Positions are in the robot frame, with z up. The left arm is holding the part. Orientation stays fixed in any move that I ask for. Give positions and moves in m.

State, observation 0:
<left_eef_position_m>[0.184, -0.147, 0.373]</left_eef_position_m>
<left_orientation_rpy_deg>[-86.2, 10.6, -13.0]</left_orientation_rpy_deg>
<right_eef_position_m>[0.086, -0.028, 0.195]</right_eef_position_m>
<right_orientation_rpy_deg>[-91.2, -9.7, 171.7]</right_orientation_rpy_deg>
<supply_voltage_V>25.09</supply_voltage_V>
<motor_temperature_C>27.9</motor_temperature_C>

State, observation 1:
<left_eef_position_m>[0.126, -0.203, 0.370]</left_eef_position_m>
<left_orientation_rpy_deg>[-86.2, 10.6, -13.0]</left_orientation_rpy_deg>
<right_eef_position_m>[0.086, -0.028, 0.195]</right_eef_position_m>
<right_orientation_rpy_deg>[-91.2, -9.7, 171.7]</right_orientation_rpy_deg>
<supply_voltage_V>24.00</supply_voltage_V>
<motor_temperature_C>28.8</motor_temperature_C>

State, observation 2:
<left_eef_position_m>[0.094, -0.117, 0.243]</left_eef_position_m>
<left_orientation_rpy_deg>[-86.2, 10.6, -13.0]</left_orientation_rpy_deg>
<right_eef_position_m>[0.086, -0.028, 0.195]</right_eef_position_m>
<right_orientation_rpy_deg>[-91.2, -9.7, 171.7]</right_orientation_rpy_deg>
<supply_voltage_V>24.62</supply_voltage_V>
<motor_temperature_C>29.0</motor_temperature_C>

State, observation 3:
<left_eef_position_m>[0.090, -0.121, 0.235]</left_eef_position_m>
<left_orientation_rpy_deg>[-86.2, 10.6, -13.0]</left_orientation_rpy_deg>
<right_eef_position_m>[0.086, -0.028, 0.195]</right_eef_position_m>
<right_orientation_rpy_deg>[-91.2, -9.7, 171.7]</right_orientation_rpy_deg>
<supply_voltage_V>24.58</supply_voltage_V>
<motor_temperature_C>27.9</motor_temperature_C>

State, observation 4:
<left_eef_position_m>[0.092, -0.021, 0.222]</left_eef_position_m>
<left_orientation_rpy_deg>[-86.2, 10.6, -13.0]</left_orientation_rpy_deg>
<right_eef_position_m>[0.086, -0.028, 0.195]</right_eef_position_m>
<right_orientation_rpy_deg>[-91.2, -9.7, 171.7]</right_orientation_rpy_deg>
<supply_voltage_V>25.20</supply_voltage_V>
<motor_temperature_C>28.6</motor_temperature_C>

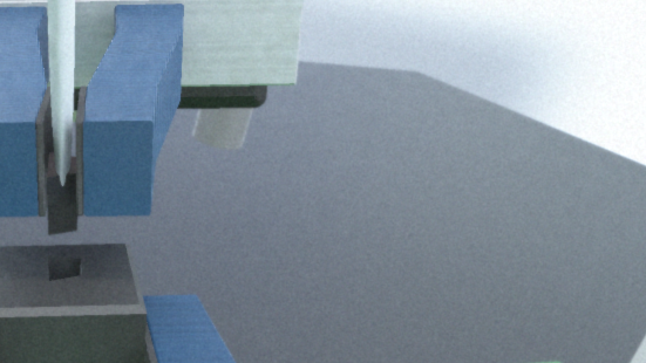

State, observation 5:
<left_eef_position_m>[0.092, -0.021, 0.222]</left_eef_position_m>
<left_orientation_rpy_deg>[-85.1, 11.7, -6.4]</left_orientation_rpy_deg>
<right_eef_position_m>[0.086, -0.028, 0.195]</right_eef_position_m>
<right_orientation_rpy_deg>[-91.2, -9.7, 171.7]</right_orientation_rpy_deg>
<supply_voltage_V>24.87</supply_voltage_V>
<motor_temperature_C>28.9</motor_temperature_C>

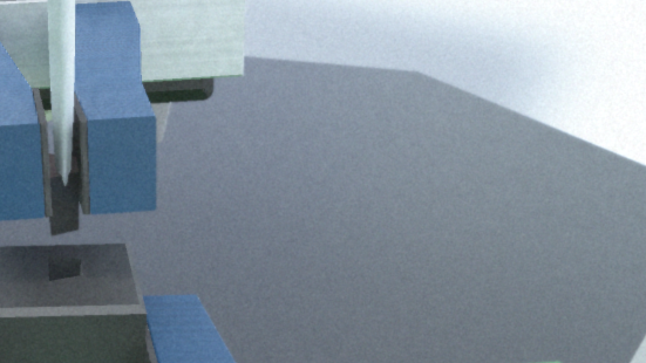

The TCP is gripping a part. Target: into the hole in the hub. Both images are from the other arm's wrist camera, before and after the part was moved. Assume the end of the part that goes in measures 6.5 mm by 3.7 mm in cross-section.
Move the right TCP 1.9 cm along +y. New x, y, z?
[0.086, -0.009, 0.195]
